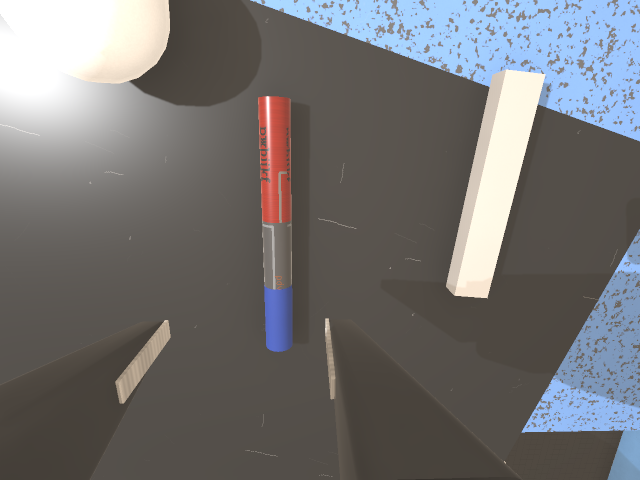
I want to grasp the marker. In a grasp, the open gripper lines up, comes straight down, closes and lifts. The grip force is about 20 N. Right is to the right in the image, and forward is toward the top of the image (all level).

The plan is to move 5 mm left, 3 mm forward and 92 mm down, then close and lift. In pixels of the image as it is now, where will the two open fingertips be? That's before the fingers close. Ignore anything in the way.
[225, 236] and [308, 236]

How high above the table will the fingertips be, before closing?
8 mm

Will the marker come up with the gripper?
Yes.

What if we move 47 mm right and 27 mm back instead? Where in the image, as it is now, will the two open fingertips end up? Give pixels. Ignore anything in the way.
[326, 399] and [467, 396]

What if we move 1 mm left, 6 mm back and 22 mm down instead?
[192, 310] and [319, 308]

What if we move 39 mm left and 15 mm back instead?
[45, 373] and [198, 370]

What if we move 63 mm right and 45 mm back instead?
[376, 442] and [509, 439]
